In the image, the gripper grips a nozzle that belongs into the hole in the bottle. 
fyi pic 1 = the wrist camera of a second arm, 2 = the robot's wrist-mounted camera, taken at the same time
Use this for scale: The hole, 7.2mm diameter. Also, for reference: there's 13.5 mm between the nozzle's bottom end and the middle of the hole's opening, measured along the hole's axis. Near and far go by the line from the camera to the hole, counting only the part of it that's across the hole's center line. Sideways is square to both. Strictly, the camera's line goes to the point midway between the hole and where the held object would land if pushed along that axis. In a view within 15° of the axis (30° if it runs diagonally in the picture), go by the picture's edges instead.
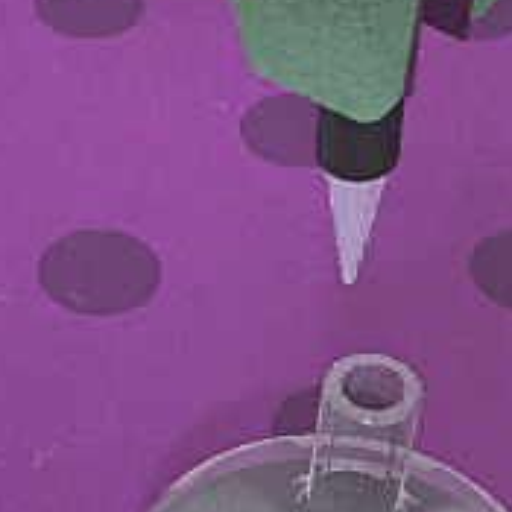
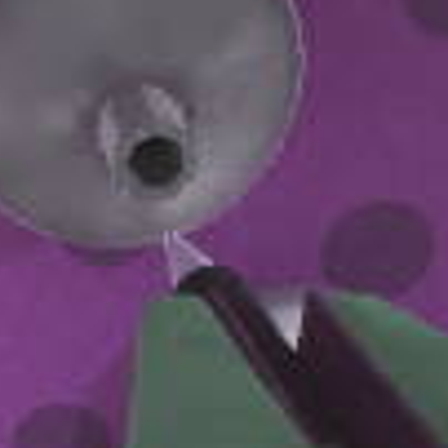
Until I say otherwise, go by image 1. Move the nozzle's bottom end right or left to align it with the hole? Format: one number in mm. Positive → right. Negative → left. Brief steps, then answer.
Tip at (348, 279), hole at (373, 386)
Gap along the axis ≈ 13.5 mm
Pushed straight in, it lands at (334, 368)
Its miss has a component of 40.7 px left
Scale that way ≈ 9.05 px/mm
Offset = 40.7 / 9.05 = 4.5 mm
=> 4.5
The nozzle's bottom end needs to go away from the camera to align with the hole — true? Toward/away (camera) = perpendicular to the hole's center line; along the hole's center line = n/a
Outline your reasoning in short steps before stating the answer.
Image 1: tip at (348, 279), hole at (373, 386)
Image 2: tip at (169, 236), hole at (155, 162)
Let g be the gap along the axis, d the offset away from image 1's camera, and s the offset to the right in image 1
s ≈ -4.5 mm
In image 1 it looks 10.7 mm out along the axis: 0.7 g + 0.71 d + 0.01 s = 10.7
In image 2 it looks -2.0 mm across the axis (right is positive): -1.0 d + 0.02 s = -2.0
Solving: g = 13.4 mm, d = 1.9 mm
=> No
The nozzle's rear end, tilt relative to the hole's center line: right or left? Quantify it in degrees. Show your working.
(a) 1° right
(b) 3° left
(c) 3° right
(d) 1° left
Tip at (348, 279)
20 mm back along its center line: (358, 138)
If it were straight, that would be at (371, 130)
The difference has a component of 11.2 px left
At about 10.2 px/mm, that's 11.2 / 10.2 = 1.1 mm
Its rear end leans asin(1.1 / 20) = 3° that way, so its tip points right
=> b
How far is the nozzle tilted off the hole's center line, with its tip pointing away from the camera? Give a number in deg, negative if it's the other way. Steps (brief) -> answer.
Tip at (348, 279)
20 mm back along its center line: (358, 138)
If it were straight, that would be at (371, 130)
The difference has a component of 9.9 px toward the camera
At about 6.55 px/mm, that's 9.9 / 6.55 = 1.5 mm
Its rear end leans asin(1.5 / 20) = 4° that way, so its tip points away from the camera
=> 4
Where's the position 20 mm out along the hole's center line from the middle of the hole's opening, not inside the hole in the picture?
(396, 251)
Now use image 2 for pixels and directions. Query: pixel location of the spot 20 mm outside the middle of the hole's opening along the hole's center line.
(179, 216)
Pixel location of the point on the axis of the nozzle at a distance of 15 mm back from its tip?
(201, 287)
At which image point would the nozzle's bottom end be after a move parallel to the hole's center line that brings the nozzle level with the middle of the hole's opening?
(154, 198)
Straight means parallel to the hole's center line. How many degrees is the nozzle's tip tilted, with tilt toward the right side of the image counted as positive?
-4°
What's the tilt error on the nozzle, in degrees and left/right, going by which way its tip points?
4° left
